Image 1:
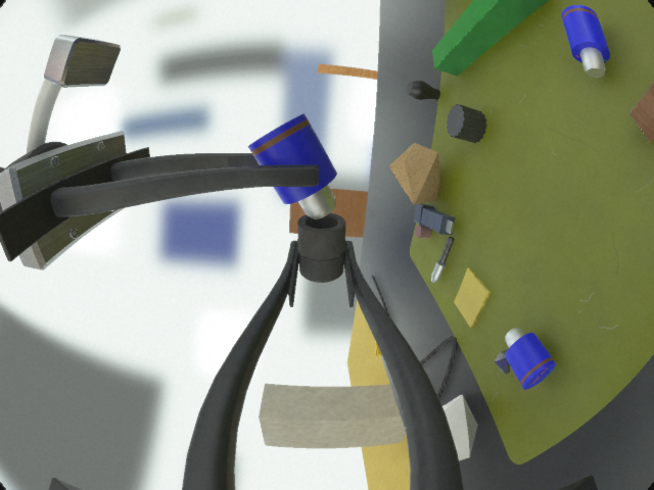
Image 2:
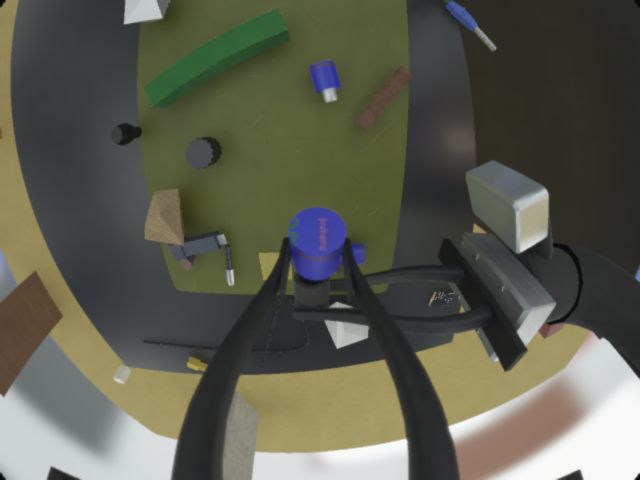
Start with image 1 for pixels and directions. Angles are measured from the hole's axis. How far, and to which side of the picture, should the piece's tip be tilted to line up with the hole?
28° to the left

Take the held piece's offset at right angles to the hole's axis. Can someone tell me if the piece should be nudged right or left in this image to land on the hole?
It should be nudged left.

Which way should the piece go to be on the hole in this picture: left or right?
left

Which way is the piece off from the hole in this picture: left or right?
right

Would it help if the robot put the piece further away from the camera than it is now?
Yes
